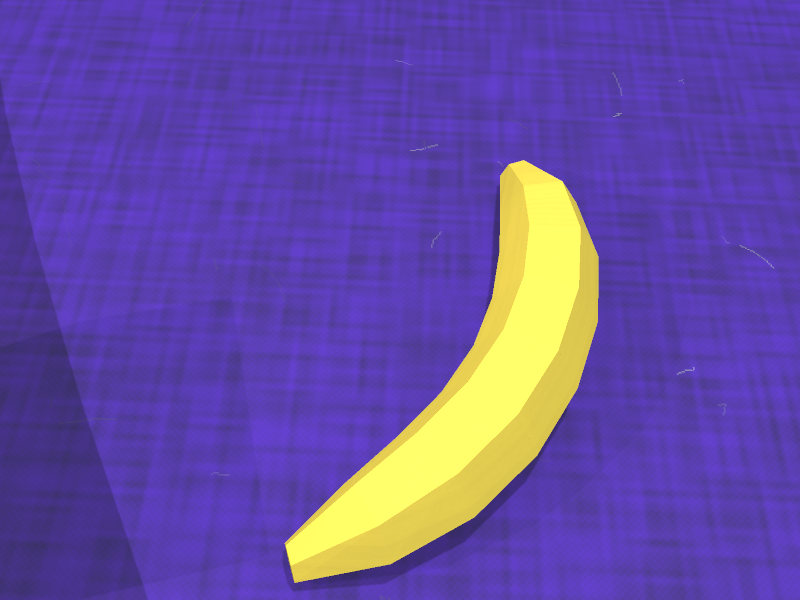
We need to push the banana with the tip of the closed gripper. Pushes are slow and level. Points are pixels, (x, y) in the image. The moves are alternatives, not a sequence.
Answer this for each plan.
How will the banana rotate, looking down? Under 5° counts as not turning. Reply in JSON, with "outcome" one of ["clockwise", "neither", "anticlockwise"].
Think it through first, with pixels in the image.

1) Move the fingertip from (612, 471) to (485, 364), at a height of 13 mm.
Center of mass: (498, 358)
Looking along the push, its line passes 5 mm left of the center of mass.
Pushing on the left turns it clockwise.
Answer: {"outcome": "clockwise"}

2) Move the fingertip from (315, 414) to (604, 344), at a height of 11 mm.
Center of mass: (498, 358)
Looking along the push, its line passes 3 mm right of the center of mass.
The fingertip meets that side 59° from head-on, so it slides along it, and the force ends up right of the center of mass.
That turns it counterclockwise.
Answer: {"outcome": "anticlockwise"}
